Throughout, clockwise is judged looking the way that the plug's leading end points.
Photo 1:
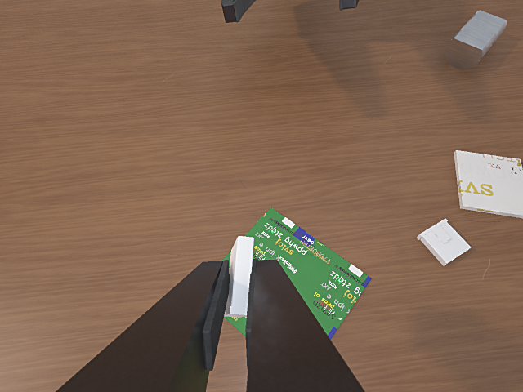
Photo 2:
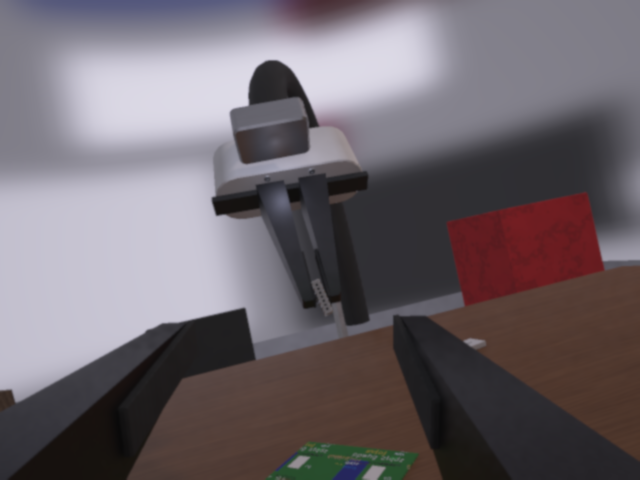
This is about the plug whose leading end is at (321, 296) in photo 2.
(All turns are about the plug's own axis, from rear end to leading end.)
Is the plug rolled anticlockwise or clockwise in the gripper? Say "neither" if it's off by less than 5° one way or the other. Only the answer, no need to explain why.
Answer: clockwise
